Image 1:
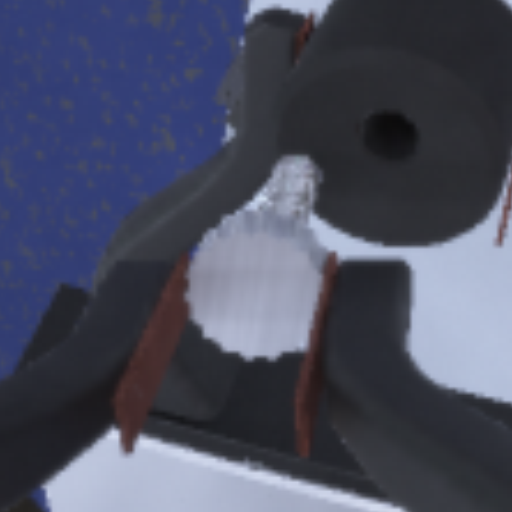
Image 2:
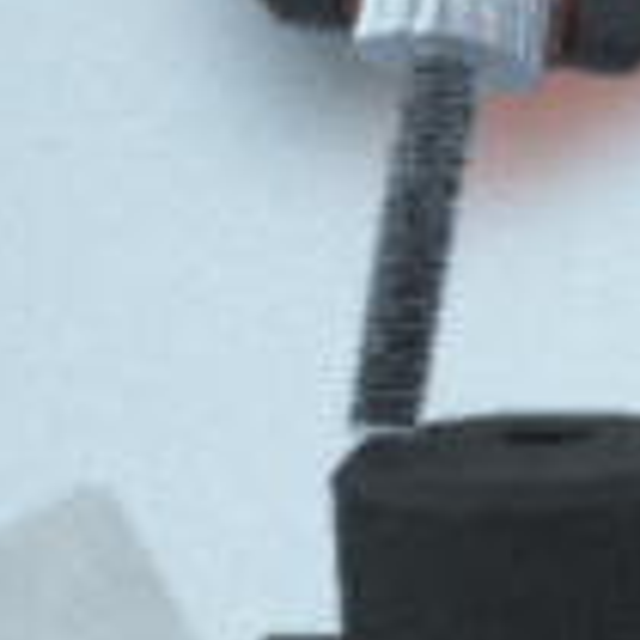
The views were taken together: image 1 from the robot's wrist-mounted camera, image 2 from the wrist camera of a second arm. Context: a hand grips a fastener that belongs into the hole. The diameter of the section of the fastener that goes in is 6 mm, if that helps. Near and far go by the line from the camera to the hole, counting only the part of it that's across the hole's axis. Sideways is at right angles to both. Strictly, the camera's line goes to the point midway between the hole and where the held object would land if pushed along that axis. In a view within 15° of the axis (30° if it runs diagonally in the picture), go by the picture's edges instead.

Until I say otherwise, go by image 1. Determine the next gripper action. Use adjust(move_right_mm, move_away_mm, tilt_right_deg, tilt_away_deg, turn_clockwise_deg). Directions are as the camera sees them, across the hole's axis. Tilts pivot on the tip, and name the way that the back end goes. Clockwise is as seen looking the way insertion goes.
adjust(8.1, -10.2, -3, 18, 0)
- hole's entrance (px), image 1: (388, 138)
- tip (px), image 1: (296, 176)
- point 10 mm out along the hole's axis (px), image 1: (367, 187)
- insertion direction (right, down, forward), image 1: [0.17, -0.58, 0.79]
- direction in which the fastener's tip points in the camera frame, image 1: [-0.01, -0.36, 0.93]
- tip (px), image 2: (382, 436)
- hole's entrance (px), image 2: (544, 433)
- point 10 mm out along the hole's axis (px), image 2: (541, 299)
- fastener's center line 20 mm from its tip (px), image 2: (428, 161)
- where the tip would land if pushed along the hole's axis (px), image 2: (383, 455)
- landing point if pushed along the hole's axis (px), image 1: (299, 170)
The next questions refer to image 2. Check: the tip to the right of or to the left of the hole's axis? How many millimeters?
12 mm left
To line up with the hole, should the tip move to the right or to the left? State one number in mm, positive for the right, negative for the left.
12
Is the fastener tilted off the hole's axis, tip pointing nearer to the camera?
yes
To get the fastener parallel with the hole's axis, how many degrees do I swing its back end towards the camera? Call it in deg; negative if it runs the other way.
14.9
